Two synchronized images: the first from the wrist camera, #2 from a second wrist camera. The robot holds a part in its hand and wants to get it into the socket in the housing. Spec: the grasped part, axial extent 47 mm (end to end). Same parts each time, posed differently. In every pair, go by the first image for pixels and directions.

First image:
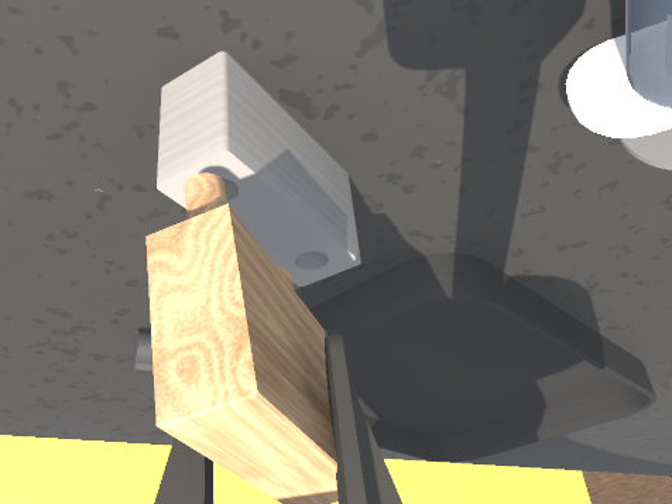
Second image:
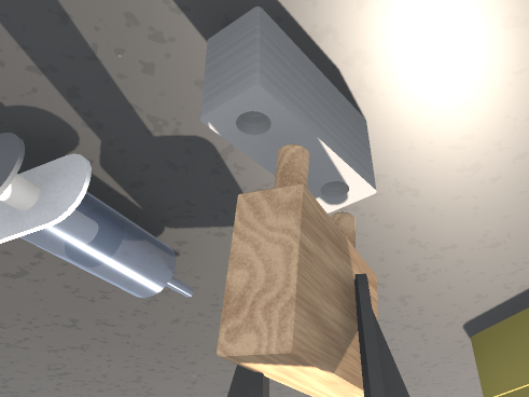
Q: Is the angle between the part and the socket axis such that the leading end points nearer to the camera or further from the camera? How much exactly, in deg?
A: 5 degrees further

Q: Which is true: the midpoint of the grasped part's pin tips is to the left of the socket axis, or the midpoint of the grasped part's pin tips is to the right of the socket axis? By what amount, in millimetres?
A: 5.4 mm left

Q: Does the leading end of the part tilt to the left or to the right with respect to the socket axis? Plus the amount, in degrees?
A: 6 degrees left
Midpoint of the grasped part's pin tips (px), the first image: (242, 234)
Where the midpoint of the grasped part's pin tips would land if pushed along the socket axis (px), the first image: (241, 214)
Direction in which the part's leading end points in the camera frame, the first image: [-0.17, -0.78, 0.60]

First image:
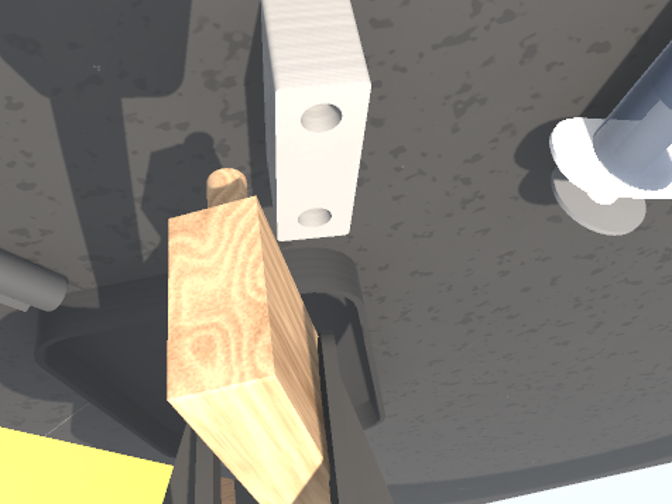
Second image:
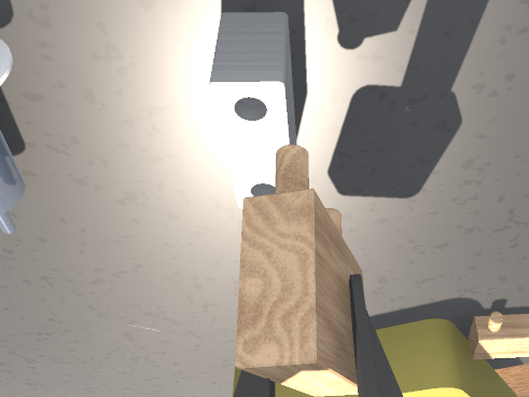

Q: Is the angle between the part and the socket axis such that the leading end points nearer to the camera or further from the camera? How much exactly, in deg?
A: 9 degrees further

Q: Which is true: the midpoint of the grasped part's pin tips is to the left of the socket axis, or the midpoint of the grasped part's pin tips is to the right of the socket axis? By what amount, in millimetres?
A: 14.8 mm left

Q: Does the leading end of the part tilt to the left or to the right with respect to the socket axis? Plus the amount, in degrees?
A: 0 degrees
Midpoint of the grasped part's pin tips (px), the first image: (253, 237)
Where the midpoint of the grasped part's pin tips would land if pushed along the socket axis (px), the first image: (248, 187)
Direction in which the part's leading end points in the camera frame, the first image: [-0.11, -0.76, 0.65]

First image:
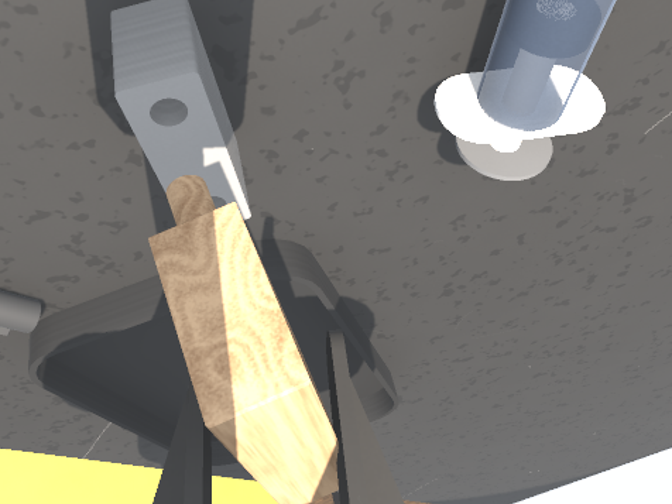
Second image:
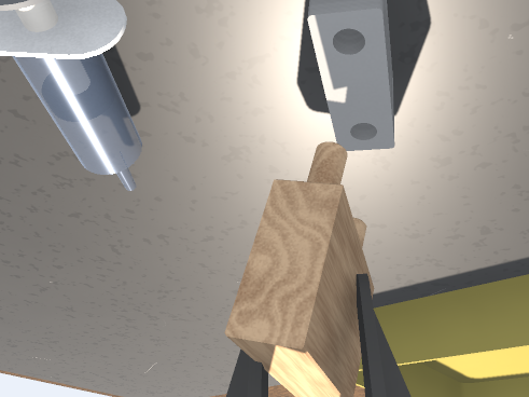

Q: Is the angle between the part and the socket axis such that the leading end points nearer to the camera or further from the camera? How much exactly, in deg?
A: 3 degrees further

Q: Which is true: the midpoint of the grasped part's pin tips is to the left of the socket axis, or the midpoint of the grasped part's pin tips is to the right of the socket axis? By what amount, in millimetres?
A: 2.0 mm right

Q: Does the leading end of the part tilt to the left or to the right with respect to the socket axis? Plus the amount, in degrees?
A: 10 degrees left
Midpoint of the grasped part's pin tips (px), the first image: (212, 238)
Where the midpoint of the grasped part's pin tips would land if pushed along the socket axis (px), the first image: (197, 139)
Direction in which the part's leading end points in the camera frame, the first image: [-0.35, -0.75, 0.56]
